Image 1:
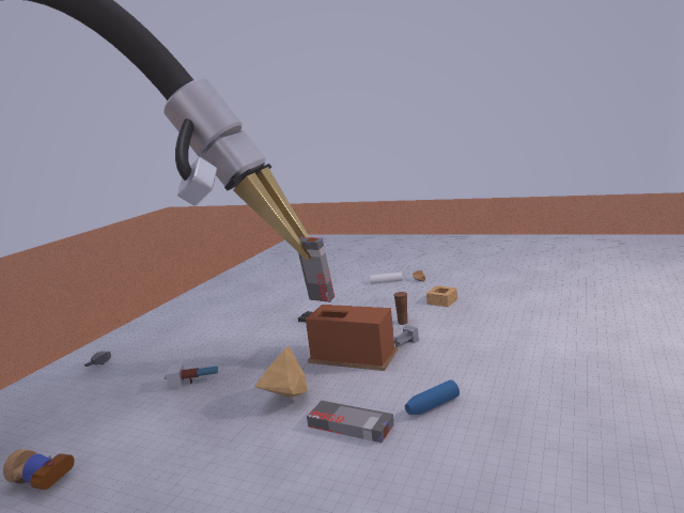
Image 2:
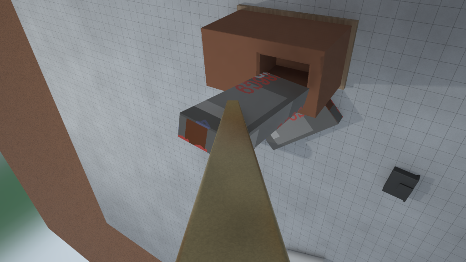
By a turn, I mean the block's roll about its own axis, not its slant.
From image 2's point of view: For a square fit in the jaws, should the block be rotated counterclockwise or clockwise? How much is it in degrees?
7 degrees counterclockwise
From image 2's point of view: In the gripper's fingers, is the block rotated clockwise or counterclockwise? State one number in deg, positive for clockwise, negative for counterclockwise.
7
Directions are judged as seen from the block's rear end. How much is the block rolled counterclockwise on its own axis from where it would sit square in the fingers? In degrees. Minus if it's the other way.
-7
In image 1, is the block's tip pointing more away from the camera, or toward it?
away
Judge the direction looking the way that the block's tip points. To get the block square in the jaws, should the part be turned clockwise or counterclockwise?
counterclockwise
